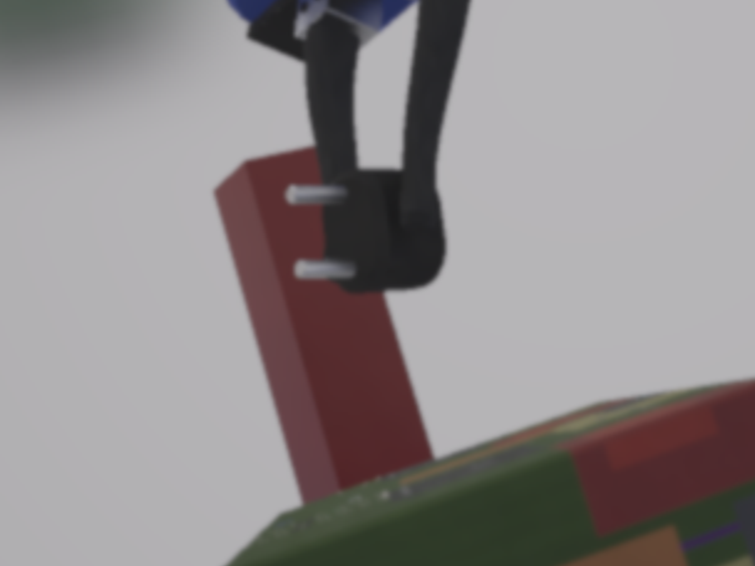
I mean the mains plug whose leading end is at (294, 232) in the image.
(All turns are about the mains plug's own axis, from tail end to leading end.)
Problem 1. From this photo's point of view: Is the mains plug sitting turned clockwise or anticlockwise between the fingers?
Clockwise
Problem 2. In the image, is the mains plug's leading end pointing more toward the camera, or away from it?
Toward
